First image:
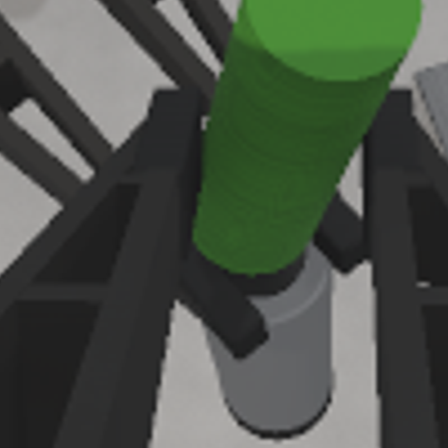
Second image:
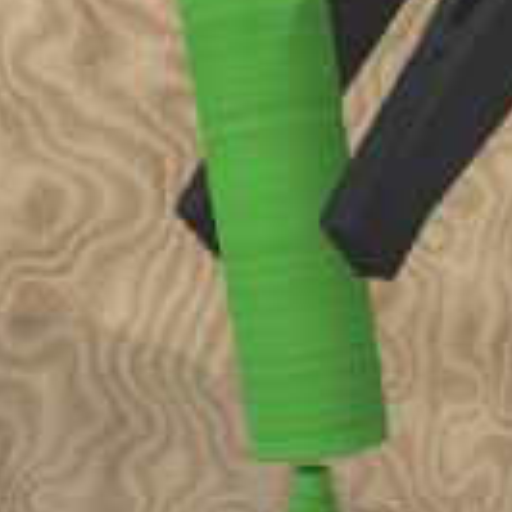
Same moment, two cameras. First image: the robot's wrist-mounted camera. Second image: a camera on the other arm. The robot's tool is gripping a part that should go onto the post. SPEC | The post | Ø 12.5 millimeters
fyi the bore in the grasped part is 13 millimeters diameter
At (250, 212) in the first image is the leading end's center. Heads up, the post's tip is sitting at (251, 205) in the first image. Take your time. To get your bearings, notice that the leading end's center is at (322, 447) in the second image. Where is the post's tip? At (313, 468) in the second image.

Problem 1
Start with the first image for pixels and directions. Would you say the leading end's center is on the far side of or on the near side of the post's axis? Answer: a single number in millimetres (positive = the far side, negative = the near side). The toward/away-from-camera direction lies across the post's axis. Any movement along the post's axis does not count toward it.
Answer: -2
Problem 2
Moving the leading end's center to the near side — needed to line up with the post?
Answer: no
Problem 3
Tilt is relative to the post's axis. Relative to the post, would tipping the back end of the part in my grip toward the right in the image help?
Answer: No
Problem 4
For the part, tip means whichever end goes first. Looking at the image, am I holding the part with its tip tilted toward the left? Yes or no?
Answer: Yes
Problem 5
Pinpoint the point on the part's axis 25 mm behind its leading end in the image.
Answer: (281, 131)
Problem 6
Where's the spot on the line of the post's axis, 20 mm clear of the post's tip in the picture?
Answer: (242, 146)
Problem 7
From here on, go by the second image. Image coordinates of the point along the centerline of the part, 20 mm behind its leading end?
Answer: (294, 266)
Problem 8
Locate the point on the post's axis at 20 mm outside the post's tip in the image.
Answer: (312, 287)
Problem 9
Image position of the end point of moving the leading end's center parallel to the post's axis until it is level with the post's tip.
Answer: (322, 465)
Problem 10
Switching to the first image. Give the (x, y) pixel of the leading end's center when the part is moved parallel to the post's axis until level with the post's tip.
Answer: (251, 217)
